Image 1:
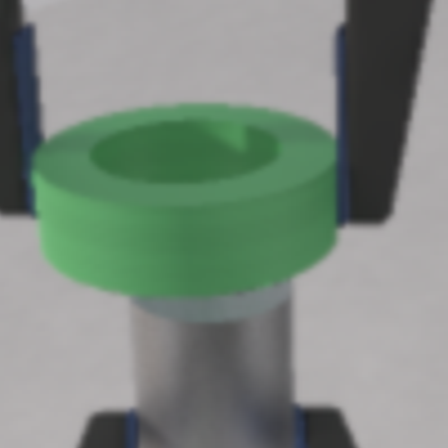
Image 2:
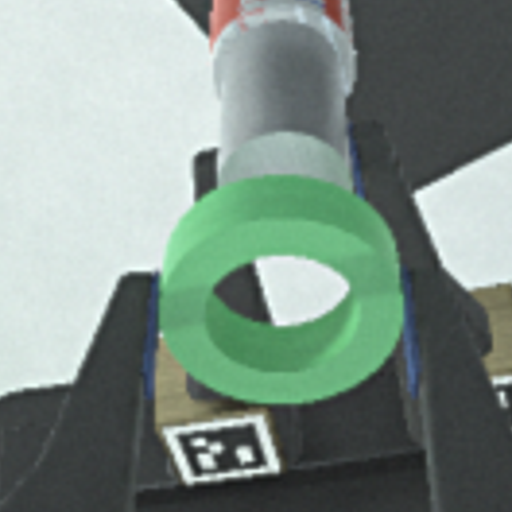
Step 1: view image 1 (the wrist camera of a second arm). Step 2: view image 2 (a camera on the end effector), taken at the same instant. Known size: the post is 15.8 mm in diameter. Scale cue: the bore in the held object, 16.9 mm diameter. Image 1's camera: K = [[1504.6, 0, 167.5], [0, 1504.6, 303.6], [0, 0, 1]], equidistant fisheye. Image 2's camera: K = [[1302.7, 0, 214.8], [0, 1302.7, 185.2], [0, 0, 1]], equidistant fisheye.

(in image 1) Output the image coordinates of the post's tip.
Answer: (210, 286)
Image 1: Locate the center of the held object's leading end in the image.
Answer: (189, 236)
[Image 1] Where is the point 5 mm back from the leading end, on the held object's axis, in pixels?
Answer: (187, 184)
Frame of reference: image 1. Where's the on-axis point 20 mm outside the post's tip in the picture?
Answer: (201, 83)
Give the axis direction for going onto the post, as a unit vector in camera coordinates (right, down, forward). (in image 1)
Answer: [0.05, 0.90, 0.42]
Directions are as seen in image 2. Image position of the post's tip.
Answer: (284, 189)
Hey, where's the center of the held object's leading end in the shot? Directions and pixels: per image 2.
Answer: (280, 269)
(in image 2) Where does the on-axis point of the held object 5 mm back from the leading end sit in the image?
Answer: (281, 297)
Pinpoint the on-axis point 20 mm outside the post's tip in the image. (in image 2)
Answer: (286, 301)
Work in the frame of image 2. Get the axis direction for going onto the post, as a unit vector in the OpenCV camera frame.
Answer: [0.03, -0.57, 0.82]
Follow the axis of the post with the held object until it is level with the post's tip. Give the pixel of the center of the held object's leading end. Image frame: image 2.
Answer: (280, 229)
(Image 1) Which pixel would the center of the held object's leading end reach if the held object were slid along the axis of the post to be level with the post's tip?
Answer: (193, 312)
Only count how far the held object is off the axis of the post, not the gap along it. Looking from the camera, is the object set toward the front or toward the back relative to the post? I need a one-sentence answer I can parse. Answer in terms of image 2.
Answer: It is set toward the back.
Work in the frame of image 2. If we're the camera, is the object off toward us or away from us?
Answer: away from us
